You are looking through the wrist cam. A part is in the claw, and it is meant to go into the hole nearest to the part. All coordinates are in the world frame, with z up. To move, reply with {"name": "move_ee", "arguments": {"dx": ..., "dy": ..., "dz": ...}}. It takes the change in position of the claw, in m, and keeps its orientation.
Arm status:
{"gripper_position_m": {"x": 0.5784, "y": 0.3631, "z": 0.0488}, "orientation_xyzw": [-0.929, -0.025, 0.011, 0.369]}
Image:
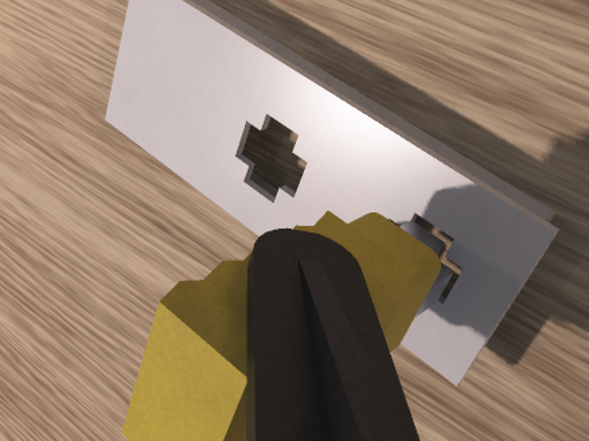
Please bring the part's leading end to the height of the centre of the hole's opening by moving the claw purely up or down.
{"name": "move_ee", "arguments": {"dx": 0.0000, "dy": 0.0000, "dz": -0.0007}}
